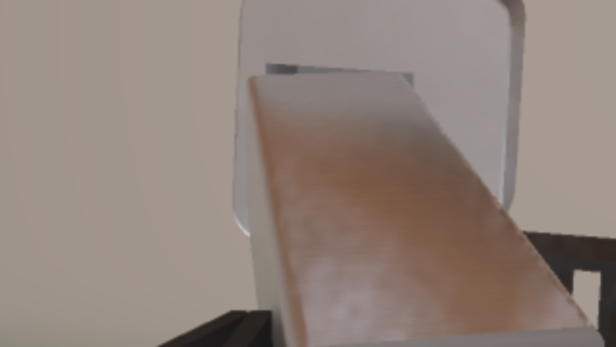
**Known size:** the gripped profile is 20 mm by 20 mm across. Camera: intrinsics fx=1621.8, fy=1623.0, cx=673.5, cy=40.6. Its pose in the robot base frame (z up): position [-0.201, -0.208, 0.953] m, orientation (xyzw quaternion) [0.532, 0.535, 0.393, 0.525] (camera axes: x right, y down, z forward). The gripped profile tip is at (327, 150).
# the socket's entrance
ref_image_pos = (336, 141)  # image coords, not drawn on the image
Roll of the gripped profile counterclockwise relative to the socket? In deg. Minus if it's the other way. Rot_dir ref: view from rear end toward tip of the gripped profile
+3
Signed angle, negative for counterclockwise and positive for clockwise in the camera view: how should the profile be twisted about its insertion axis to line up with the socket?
3°
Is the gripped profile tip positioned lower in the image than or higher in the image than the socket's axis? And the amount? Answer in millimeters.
1 mm higher
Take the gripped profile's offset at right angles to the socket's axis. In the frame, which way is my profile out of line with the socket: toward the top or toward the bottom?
top
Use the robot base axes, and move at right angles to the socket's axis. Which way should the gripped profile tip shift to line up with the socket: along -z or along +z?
+z
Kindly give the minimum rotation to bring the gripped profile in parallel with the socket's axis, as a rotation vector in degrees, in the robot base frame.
[4, 0, 16]
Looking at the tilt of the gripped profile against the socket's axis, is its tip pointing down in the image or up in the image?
up
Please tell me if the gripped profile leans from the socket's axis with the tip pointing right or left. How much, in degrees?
16 degrees left
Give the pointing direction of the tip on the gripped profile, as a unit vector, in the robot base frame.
[0.88, -0.42, -0.22]
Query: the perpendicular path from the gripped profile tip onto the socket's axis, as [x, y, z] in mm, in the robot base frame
[0.1, -1.9, 1.7]
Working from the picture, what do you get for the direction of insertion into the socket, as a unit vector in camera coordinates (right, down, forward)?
[0.00, -0.10, 0.99]
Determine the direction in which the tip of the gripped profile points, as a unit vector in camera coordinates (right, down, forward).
[-0.28, -0.13, 0.95]
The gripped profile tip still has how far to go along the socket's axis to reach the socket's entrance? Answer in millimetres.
Unclear from nearly end-on: probably 9 to 33 mm. A side view would settle it.
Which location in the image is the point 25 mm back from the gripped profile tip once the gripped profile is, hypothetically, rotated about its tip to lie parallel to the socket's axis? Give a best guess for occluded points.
(280, 188)
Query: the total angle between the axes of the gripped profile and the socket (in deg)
16
